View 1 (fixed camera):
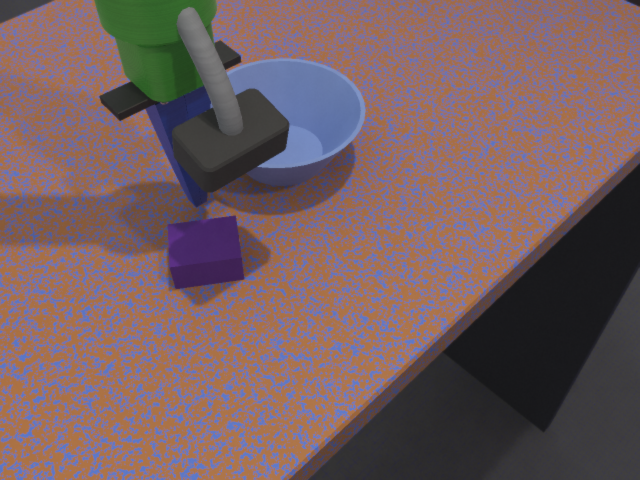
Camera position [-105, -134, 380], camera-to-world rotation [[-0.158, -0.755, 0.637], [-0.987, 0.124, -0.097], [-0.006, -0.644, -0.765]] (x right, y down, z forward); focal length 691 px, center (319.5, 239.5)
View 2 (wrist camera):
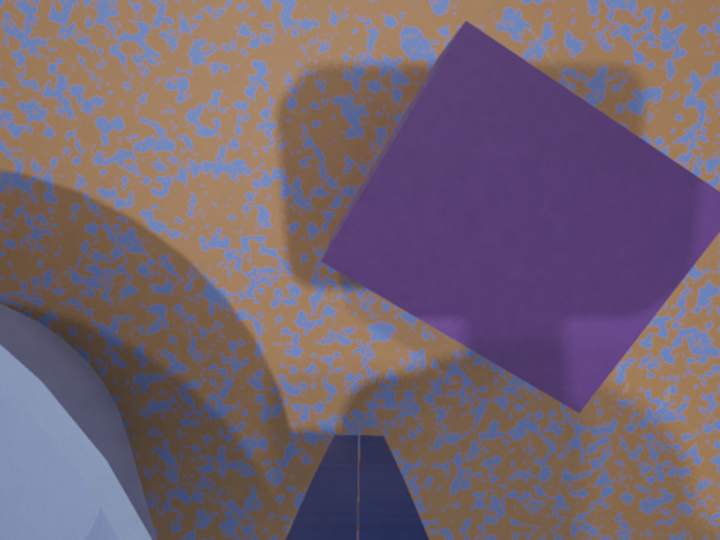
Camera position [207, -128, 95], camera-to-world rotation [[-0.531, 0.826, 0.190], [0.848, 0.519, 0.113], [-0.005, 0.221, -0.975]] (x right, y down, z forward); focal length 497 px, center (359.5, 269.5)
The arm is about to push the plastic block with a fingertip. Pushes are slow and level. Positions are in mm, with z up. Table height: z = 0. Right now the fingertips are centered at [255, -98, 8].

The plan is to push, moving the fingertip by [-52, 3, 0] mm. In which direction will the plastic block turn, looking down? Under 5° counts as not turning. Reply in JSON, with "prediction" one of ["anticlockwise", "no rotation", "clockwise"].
{"prediction": "anticlockwise"}

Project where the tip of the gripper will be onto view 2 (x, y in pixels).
[529, 238]

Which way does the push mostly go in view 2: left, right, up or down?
up

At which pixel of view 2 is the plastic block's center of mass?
[504, 223]

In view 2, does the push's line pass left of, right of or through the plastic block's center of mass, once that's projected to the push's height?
Right of it

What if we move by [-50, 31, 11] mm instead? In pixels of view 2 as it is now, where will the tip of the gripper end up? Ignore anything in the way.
[679, 354]

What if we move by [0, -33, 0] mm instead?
[209, 369]
